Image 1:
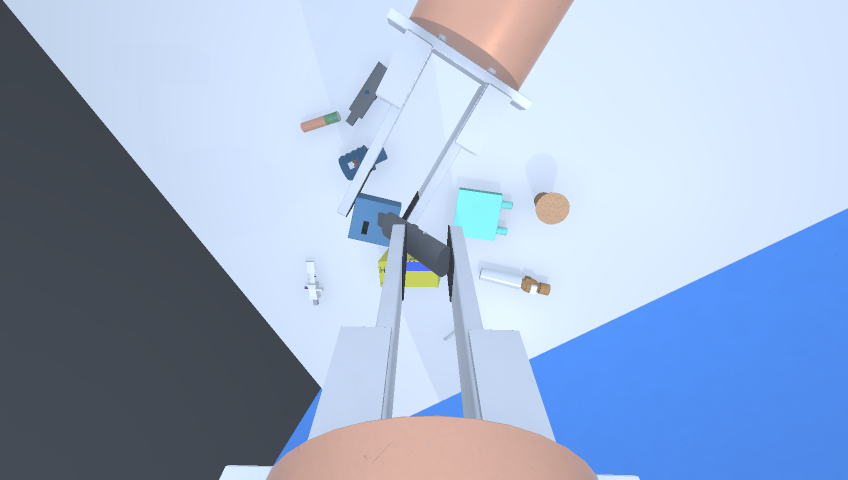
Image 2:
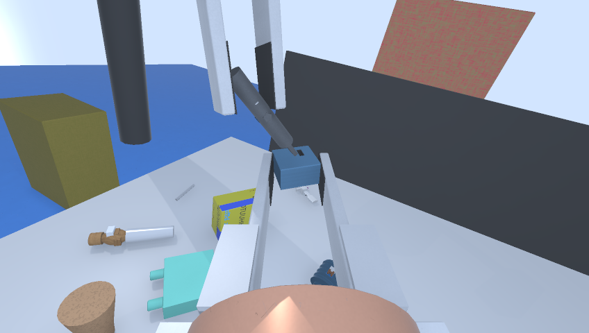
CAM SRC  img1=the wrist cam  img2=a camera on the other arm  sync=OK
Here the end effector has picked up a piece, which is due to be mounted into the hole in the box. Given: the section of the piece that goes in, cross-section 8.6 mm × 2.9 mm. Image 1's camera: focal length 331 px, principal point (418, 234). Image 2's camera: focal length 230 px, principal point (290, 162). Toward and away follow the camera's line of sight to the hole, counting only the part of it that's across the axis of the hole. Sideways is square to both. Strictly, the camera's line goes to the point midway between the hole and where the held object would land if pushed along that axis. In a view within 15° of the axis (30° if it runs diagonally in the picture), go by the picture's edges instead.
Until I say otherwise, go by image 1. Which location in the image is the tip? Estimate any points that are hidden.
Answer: (379, 218)

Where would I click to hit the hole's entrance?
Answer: (365, 227)

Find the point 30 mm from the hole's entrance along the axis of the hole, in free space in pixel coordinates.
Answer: (359, 241)

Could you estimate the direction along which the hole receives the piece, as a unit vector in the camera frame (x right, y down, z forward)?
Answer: [-0.04, -0.29, 0.96]

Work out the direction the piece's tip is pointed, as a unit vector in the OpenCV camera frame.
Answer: [-0.57, -0.36, 0.74]

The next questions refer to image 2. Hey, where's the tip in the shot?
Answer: (294, 152)

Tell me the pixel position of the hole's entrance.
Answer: (300, 152)

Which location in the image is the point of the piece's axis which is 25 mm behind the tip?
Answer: (275, 128)

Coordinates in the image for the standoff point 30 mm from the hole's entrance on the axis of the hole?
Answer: (301, 116)

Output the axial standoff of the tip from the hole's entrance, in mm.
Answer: 7.3

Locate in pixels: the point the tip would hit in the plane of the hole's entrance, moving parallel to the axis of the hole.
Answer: (294, 161)

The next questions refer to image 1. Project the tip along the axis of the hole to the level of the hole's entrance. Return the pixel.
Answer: (380, 215)

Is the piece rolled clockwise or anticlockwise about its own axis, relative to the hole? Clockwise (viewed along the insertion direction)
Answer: Anticlockwise

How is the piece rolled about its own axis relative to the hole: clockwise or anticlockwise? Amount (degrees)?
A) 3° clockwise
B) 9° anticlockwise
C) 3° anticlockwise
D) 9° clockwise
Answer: B

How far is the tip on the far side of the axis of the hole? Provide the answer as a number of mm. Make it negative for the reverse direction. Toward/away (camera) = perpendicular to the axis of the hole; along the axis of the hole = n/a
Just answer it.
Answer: -11.7

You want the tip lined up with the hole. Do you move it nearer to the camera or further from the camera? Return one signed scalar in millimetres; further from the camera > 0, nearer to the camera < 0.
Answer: 11.7

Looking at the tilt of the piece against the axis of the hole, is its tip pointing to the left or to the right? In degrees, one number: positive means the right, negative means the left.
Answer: -33

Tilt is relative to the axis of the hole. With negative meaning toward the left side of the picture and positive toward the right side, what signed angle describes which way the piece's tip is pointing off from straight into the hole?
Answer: -33°

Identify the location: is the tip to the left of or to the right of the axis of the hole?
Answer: Right

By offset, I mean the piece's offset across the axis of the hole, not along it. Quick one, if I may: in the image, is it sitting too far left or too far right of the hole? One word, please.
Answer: right

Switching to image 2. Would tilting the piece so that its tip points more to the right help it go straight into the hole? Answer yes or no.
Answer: no

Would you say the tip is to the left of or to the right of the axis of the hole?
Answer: Left
